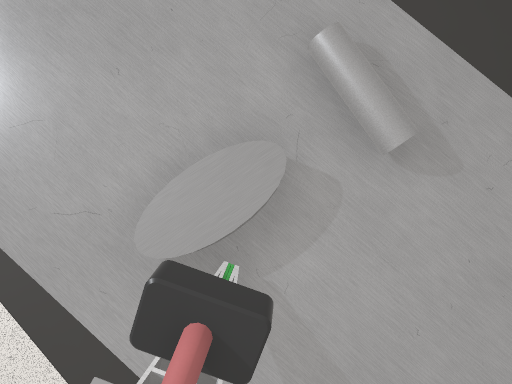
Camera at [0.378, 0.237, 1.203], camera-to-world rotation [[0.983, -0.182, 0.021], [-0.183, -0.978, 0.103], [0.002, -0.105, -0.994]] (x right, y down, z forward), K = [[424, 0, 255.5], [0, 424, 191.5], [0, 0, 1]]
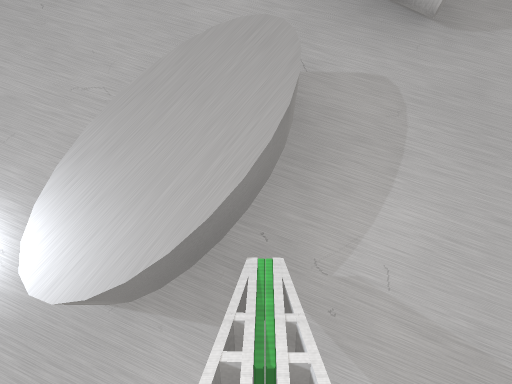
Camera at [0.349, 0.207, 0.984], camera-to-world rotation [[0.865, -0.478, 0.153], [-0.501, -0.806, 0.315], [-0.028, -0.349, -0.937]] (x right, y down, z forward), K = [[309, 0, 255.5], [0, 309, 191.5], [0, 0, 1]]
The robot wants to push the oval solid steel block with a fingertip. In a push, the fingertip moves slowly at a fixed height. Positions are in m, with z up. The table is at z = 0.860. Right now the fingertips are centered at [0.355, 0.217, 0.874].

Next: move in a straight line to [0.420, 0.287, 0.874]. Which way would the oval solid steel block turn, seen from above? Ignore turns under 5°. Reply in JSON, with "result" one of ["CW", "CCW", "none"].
{"result": "none"}
